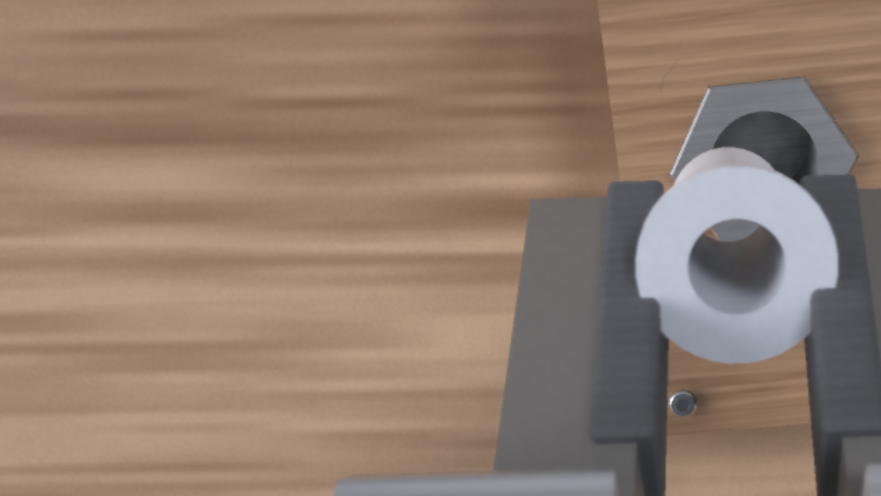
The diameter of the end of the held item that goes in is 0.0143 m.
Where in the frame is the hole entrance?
(764, 165)

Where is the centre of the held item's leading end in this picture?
(728, 204)

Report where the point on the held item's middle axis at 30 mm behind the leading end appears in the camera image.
(736, 260)

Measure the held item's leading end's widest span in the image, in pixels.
115 px

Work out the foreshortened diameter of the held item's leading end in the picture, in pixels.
113 px

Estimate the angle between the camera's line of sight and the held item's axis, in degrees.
10.5°

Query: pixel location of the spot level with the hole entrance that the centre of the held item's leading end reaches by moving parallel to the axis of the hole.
(727, 167)

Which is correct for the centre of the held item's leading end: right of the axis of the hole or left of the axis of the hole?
left

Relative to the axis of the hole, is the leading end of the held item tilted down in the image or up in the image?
down

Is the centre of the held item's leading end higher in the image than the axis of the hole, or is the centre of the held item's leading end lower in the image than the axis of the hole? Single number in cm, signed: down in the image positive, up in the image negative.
0.03
